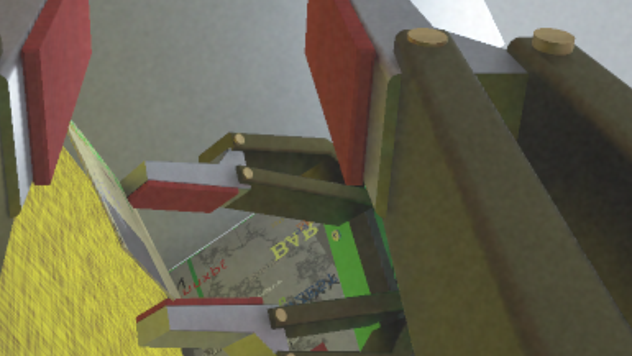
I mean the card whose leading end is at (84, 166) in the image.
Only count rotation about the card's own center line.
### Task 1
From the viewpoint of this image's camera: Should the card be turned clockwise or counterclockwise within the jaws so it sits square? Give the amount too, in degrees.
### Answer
Clockwise, 18°
